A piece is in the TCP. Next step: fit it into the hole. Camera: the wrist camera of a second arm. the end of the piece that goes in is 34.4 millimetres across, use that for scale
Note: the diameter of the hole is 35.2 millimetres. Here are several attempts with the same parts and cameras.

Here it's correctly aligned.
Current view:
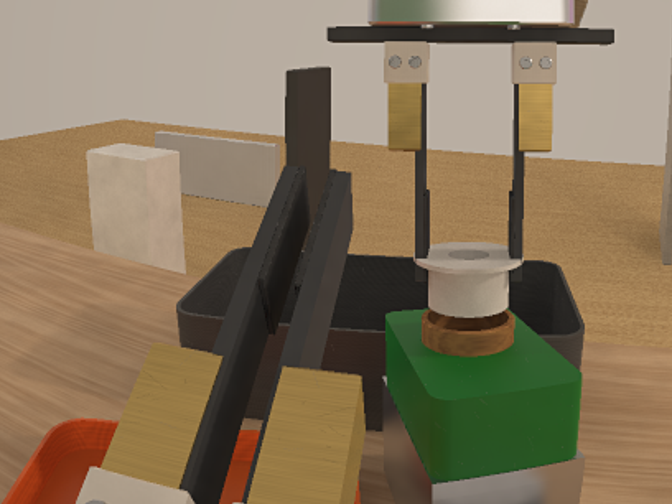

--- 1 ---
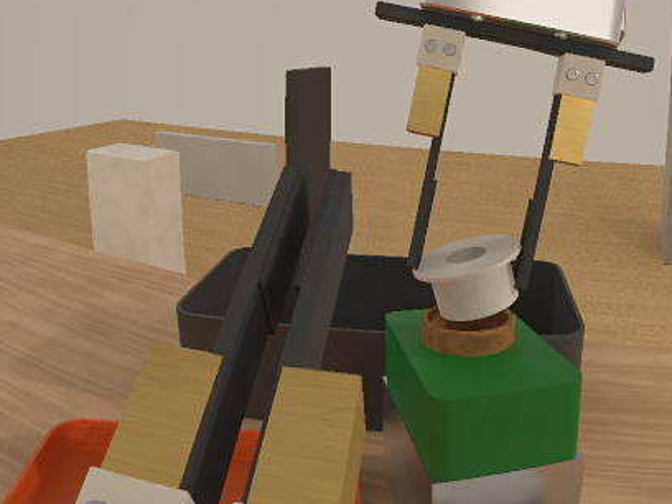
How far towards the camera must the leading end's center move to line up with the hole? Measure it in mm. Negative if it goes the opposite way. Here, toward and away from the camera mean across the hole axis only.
-2

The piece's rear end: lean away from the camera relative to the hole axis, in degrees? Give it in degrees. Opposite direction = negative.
-4
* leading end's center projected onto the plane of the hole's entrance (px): [478, 318]

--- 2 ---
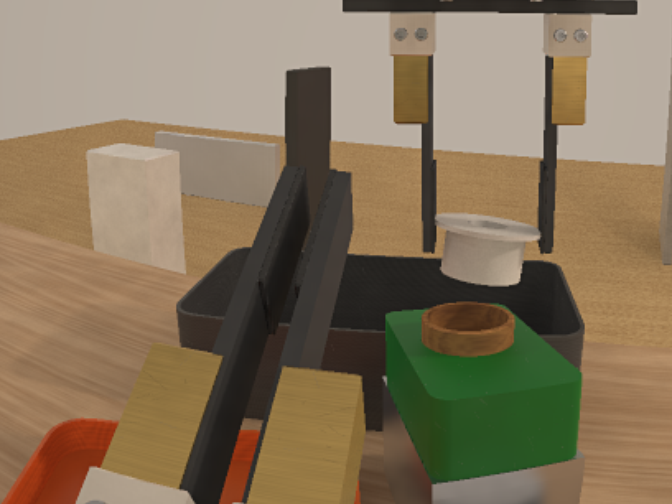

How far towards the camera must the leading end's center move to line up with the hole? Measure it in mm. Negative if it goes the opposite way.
3

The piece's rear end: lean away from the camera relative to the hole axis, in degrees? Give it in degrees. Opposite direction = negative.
2
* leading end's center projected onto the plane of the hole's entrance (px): [479, 314]

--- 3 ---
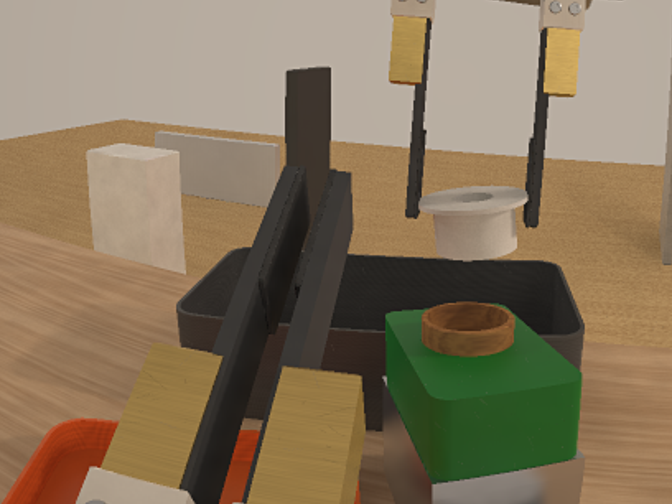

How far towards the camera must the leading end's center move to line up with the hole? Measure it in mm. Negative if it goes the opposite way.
2

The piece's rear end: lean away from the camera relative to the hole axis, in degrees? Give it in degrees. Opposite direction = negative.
-3
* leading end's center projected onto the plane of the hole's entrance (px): [475, 315]

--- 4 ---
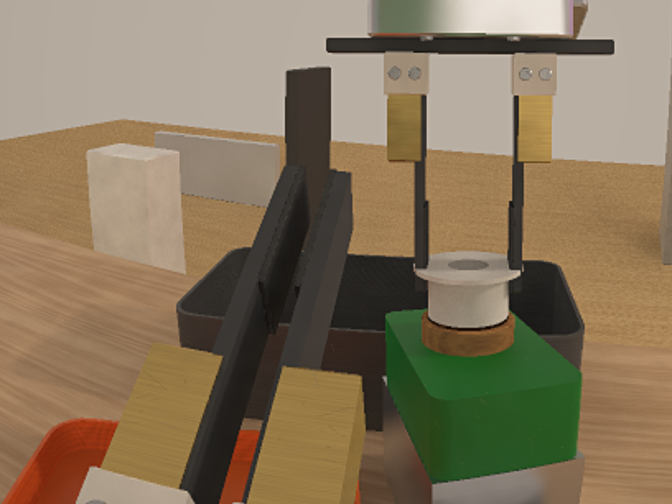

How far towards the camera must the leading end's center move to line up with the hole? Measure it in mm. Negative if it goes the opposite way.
0

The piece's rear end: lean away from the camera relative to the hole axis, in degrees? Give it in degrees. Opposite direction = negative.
0
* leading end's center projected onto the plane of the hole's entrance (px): [467, 316]

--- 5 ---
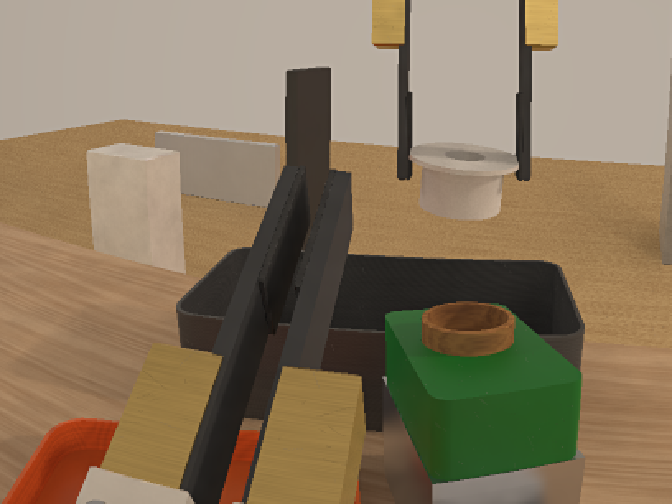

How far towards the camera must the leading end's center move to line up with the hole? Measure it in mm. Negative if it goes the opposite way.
4

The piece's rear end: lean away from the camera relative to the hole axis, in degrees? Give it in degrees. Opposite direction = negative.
-7
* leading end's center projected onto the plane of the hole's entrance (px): [458, 313]
